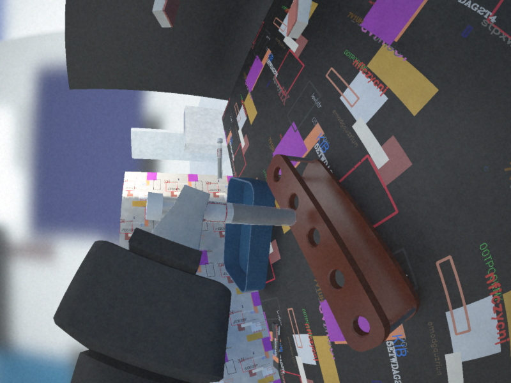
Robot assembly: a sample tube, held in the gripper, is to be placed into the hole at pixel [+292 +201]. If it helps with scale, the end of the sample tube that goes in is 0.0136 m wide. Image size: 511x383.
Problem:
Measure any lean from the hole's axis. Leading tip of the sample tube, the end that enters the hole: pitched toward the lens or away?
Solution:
Away
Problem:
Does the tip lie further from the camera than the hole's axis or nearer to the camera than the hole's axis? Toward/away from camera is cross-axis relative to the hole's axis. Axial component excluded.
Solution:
nearer
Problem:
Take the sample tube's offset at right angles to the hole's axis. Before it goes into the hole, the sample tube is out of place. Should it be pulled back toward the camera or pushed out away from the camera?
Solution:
Pushed out
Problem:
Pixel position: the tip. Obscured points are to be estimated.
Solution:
(291, 217)
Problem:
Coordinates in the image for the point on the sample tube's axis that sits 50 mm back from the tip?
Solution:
(233, 213)
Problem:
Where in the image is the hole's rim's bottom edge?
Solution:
(293, 210)
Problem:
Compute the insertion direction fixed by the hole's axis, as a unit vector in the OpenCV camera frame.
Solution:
[0.90, 0.02, 0.44]
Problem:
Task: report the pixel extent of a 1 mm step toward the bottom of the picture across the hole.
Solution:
1.2
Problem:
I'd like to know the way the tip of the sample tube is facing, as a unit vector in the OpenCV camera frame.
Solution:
[0.87, 0.11, 0.49]
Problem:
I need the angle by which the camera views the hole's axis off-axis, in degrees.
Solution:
54.1°
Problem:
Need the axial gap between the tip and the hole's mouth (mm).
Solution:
10 mm
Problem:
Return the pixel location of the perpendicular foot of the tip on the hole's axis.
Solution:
(283, 202)
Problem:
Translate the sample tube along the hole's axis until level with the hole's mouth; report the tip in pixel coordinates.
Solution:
(302, 216)
